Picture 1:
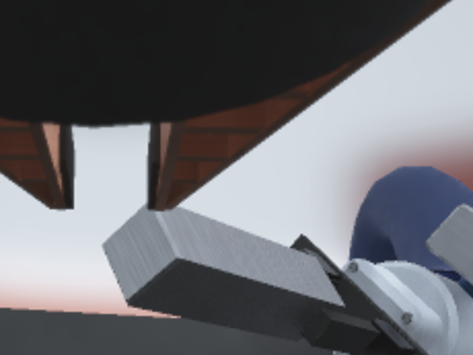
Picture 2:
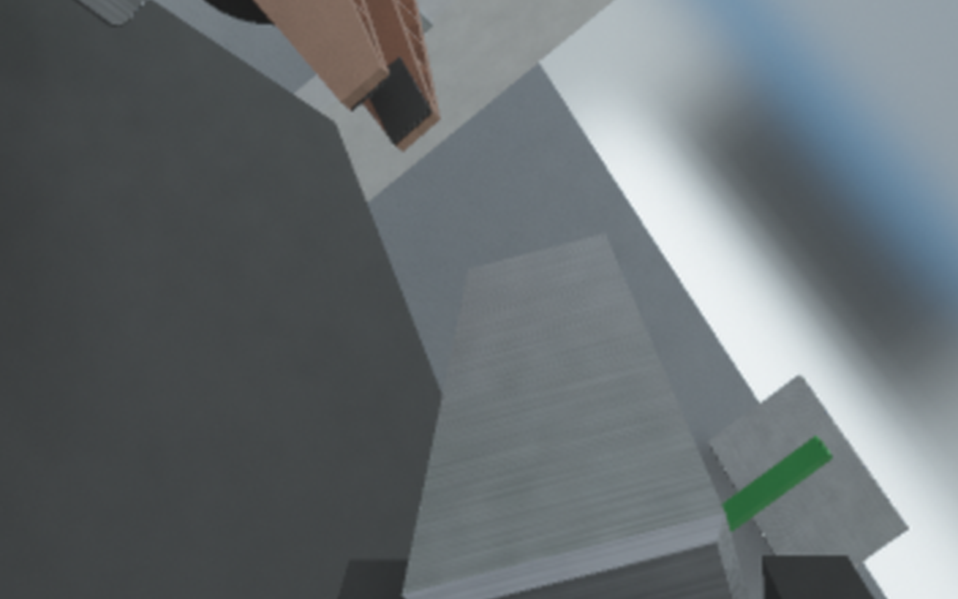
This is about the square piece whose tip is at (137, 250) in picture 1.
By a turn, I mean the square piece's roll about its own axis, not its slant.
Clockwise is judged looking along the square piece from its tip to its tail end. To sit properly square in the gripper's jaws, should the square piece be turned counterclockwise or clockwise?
Counterclockwise

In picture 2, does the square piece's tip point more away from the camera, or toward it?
Away
